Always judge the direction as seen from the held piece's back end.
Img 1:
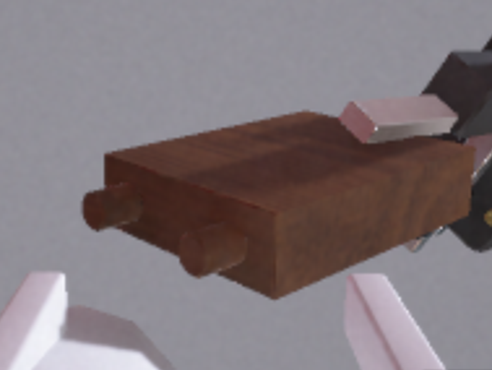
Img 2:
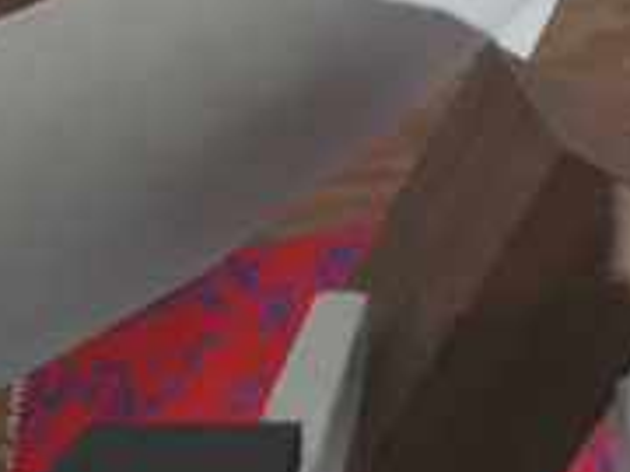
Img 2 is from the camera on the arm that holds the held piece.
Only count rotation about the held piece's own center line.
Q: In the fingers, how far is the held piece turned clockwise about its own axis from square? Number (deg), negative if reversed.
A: 30.2
